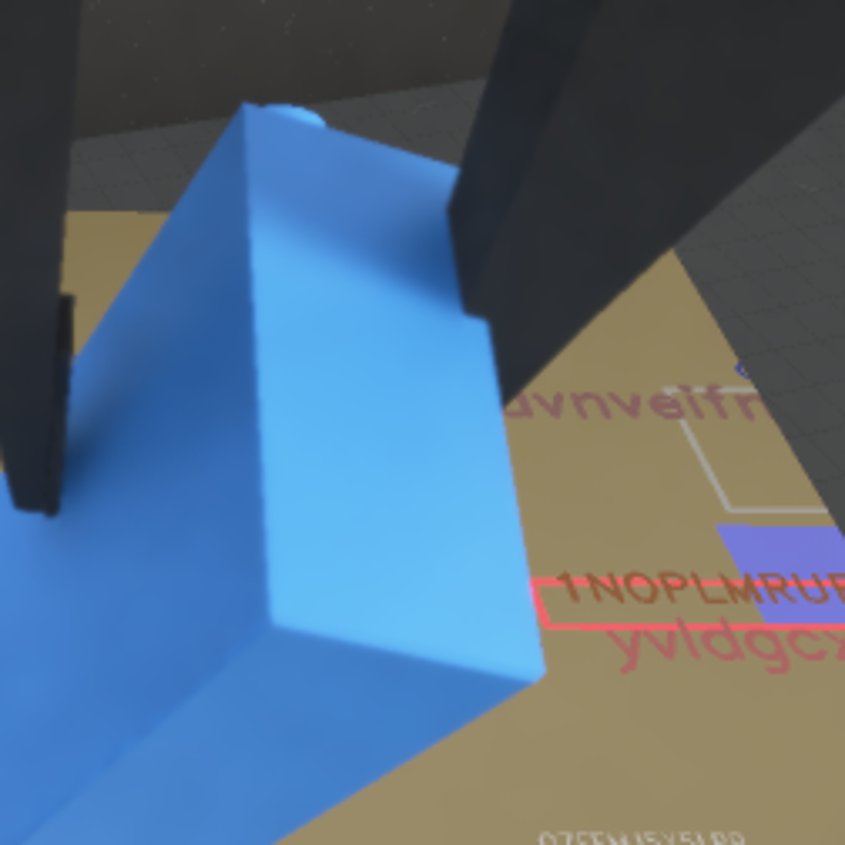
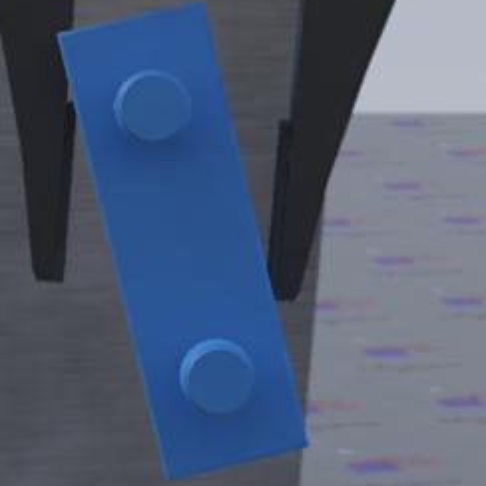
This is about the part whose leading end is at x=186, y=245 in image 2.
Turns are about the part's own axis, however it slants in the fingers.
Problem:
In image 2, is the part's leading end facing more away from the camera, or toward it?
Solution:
Toward
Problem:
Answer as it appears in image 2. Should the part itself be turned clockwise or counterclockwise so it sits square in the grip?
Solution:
Clockwise
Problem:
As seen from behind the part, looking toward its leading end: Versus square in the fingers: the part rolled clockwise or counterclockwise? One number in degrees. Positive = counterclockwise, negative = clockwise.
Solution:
-18
